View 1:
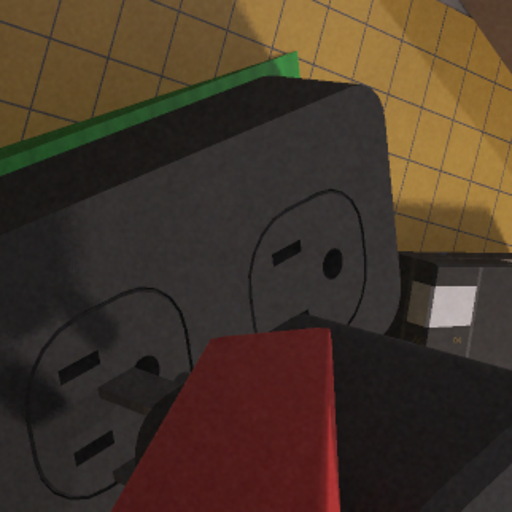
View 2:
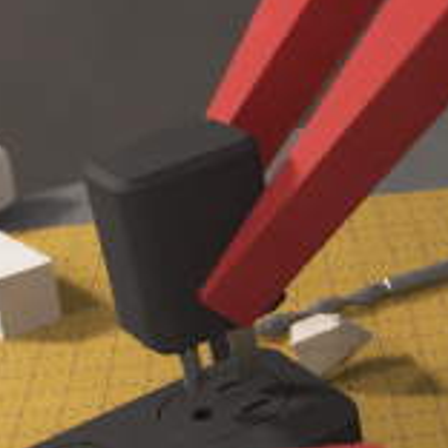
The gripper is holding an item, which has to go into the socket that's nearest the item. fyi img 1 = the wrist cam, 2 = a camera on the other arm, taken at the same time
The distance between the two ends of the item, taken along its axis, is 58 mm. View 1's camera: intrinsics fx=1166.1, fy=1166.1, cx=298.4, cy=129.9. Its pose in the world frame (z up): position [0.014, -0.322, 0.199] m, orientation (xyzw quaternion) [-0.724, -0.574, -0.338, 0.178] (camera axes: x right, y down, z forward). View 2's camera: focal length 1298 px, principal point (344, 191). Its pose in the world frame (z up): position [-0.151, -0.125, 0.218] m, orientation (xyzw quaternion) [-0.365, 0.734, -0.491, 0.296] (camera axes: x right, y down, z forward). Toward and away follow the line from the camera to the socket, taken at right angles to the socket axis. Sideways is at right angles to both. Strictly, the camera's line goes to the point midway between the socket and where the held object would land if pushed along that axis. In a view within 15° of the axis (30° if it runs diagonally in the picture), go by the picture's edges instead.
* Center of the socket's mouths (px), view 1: (115, 391)
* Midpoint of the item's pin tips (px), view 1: (150, 405)
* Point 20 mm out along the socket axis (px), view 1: (214, 430)
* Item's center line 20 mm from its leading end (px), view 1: (255, 446)
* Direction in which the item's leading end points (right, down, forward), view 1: [-0.75, -0.11, 0.65]
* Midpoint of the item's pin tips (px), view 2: (218, 377)
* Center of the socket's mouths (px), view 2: (224, 403)
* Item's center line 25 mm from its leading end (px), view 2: (197, 283)
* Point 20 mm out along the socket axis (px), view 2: (208, 330)
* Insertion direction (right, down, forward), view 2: [0.15, 0.91, 0.39]
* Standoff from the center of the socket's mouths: 7 mm
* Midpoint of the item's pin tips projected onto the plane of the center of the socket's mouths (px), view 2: (224, 403)
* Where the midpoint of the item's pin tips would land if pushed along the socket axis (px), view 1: (115, 392)
